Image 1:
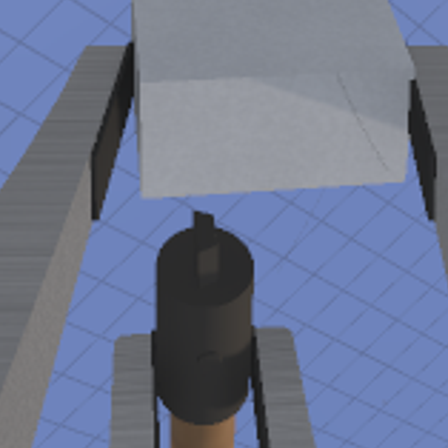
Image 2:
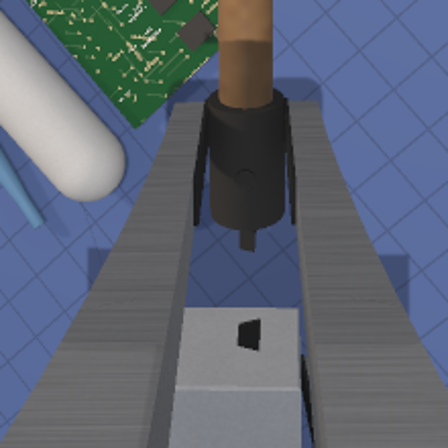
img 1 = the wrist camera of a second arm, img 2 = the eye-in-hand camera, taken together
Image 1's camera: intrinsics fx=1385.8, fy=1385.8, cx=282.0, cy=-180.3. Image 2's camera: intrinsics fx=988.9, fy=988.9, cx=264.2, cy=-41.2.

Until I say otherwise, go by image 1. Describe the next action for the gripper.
It's lined up and straight, so push it straight in.
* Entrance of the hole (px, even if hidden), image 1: [207, 115]
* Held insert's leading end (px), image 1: [205, 230]
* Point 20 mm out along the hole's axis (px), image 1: [205, 242]
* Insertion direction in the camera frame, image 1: [0.04, -0.91, -0.41]
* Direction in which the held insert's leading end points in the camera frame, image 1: [0.04, -0.91, -0.41]
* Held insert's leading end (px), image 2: [247, 241]
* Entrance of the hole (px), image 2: [249, 334]
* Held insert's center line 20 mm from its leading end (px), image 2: [246, 131]
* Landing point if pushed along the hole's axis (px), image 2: [249, 334]
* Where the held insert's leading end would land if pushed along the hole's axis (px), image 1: [207, 116]
